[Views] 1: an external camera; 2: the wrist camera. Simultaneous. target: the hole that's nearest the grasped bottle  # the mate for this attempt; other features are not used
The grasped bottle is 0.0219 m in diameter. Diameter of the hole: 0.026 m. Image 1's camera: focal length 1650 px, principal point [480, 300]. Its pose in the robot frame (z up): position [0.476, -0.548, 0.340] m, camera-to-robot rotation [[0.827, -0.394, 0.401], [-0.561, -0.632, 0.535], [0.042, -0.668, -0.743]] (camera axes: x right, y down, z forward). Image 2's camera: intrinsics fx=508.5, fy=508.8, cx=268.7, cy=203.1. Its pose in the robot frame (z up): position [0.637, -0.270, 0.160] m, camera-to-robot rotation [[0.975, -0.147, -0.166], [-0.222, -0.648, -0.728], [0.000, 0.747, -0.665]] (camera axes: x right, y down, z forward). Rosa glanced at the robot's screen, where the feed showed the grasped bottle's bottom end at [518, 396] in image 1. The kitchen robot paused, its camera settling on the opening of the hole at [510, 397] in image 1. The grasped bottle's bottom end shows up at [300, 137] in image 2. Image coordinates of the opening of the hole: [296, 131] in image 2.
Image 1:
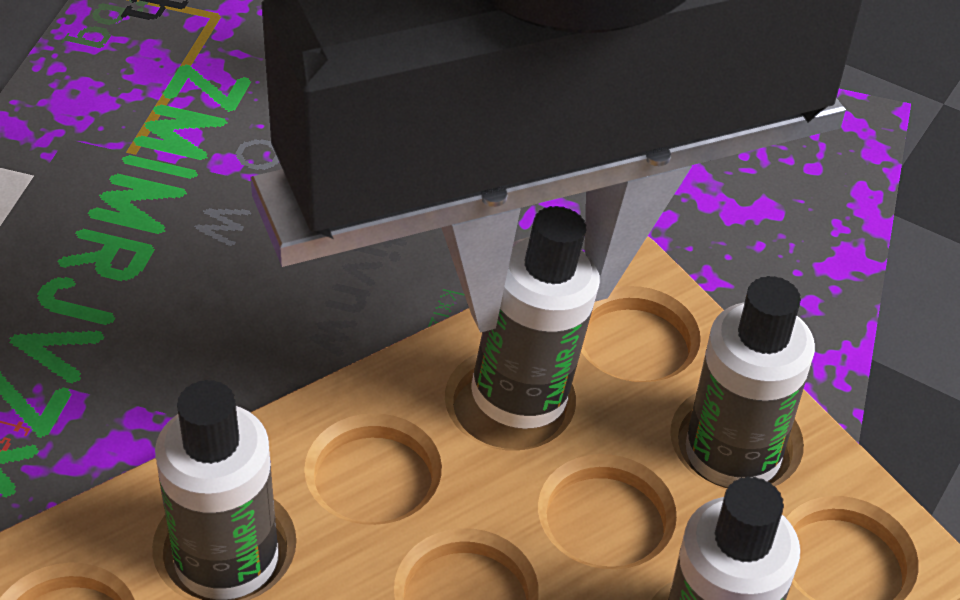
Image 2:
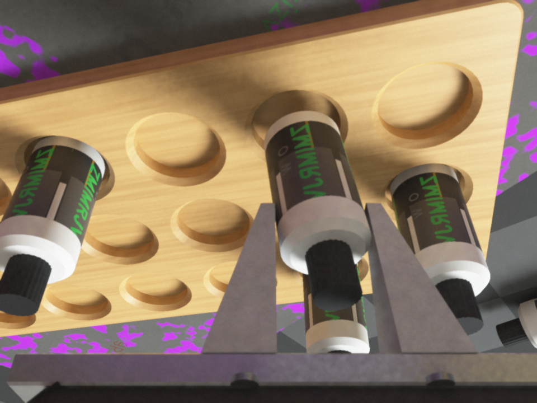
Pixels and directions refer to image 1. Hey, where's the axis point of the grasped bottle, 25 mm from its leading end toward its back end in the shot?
[536, 321]
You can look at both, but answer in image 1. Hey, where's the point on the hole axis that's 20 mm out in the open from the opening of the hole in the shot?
[515, 340]
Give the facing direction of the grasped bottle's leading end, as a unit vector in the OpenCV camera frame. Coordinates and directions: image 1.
[-0.14, 0.69, 0.71]
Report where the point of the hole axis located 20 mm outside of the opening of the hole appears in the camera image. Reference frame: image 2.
[298, 181]
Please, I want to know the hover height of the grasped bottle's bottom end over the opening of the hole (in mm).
1.1
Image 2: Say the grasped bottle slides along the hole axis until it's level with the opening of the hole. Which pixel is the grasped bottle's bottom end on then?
[300, 134]
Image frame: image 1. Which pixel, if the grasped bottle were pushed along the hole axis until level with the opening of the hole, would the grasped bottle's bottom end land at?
[517, 399]
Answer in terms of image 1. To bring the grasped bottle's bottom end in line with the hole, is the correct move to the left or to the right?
Left
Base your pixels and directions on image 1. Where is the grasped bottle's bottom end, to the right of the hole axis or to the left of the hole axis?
Right
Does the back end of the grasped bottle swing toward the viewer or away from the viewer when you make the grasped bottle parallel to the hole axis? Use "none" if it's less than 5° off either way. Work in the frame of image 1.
none
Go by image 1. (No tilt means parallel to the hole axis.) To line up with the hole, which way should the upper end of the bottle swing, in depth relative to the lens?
Toward the lens
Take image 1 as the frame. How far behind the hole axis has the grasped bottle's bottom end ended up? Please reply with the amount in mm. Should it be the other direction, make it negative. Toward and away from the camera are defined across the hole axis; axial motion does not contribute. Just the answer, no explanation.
-0.5
